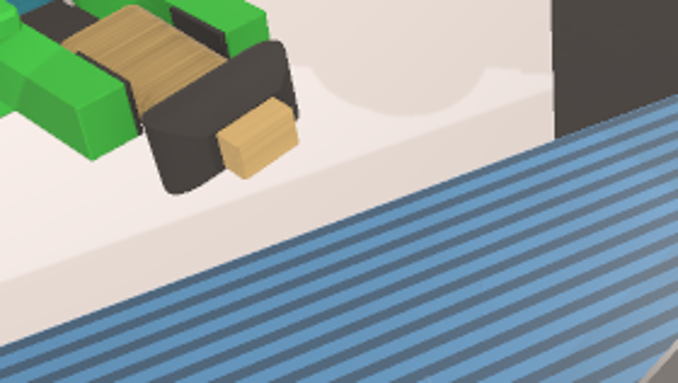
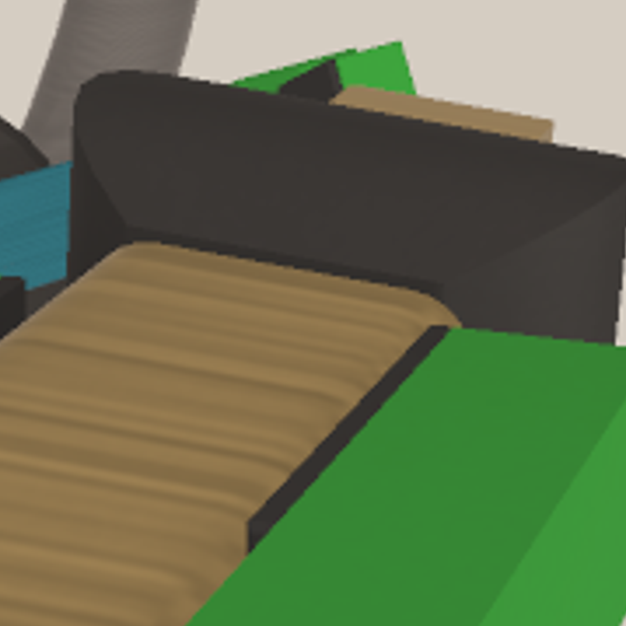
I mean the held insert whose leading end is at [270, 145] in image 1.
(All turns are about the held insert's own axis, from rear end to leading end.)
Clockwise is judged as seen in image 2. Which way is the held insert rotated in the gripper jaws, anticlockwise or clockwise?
clockwise
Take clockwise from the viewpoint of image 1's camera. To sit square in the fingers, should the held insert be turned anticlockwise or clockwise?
clockwise
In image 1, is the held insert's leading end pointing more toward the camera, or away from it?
toward
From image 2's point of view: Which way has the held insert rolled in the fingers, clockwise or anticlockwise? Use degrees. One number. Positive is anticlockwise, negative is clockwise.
-4
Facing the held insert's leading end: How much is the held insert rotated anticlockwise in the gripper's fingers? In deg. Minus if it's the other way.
4
